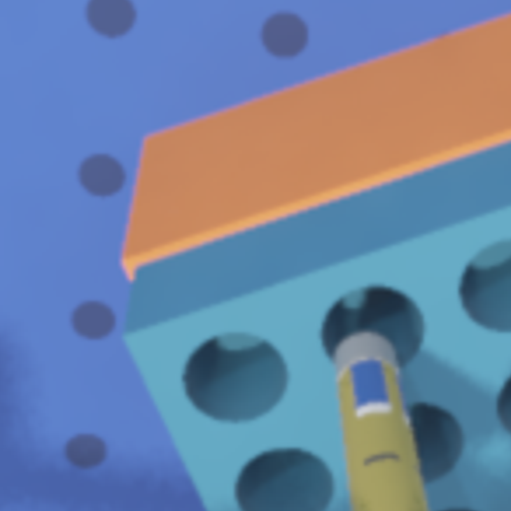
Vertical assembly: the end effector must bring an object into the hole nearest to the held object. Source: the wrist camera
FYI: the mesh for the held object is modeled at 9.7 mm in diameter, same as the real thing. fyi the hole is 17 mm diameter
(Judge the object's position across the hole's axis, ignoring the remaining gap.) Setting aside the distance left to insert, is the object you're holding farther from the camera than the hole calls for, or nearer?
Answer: Farther
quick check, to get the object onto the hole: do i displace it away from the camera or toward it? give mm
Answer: toward the camera, 1.6 mm
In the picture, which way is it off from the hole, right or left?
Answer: left
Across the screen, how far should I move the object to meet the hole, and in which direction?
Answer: 2.1 mm to the right
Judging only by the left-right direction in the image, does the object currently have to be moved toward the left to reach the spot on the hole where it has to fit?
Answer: No
